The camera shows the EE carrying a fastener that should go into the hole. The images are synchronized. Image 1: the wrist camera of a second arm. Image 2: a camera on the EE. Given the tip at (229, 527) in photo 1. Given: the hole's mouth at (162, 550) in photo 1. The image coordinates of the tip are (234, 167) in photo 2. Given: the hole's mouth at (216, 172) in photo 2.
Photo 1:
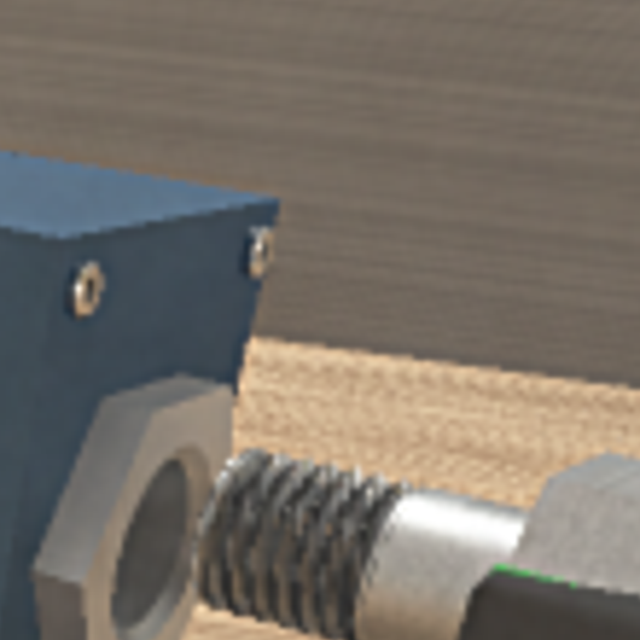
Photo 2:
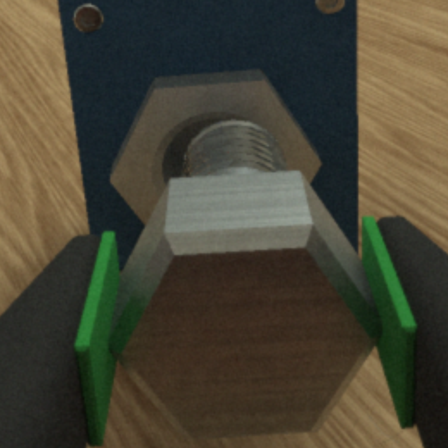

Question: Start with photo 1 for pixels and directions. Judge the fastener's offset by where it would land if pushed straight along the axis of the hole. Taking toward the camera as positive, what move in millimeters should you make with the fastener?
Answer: 2 mm

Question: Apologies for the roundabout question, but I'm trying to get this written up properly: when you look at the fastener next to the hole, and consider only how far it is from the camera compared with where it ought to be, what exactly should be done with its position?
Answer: Move it closer to the camera

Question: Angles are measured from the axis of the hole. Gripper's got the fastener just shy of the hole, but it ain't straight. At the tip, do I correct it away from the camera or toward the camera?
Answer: Toward

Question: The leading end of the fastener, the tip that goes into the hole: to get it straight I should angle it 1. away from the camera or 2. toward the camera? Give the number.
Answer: 2

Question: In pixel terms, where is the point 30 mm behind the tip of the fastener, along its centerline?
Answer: (454, 586)

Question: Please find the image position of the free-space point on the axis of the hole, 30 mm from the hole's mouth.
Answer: (383, 610)

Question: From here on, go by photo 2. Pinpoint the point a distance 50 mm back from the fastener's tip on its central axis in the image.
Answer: (243, 312)

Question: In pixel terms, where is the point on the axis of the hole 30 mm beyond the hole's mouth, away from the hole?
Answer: (225, 246)

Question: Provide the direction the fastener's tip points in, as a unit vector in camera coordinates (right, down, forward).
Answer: [-0.01, -0.37, 0.93]

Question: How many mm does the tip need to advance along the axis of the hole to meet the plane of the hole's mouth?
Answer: 7 mm

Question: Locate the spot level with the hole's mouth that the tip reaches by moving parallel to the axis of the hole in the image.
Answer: (232, 153)

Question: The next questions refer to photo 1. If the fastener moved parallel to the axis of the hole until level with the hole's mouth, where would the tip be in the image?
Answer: (180, 514)
